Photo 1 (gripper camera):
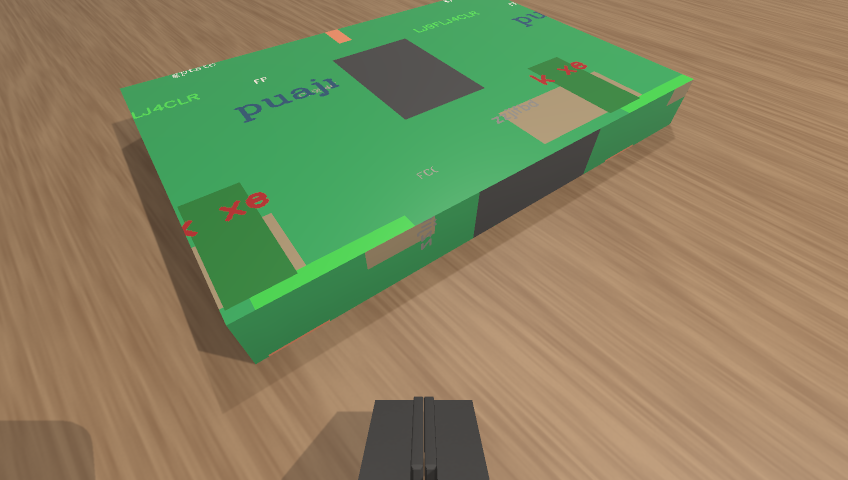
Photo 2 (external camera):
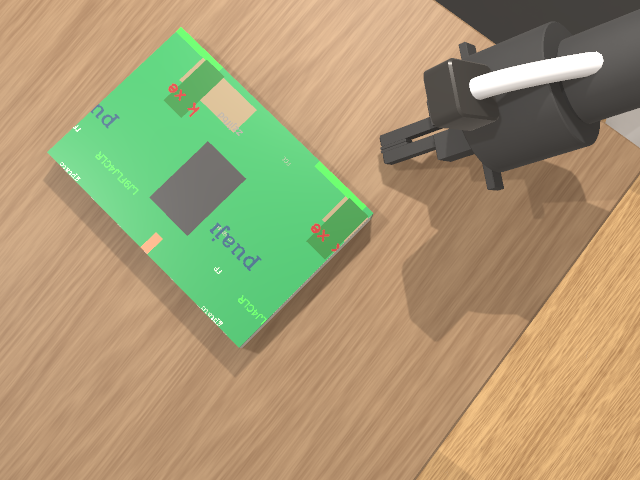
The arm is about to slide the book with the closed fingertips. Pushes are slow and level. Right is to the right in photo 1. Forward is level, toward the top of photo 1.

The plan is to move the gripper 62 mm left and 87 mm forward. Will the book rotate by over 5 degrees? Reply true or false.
true
